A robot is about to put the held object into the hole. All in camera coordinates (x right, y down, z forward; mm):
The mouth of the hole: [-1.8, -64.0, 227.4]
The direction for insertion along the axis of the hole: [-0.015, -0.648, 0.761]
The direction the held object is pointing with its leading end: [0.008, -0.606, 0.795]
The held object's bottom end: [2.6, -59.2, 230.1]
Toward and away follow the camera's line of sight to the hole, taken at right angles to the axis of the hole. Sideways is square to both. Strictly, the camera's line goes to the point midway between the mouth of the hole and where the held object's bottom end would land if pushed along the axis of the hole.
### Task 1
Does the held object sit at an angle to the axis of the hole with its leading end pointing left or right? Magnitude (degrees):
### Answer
1 degree right
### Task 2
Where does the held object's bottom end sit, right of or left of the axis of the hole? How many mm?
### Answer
4 mm right
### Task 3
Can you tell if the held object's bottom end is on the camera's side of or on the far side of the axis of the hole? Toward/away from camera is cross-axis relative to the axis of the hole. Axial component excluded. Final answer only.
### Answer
far side
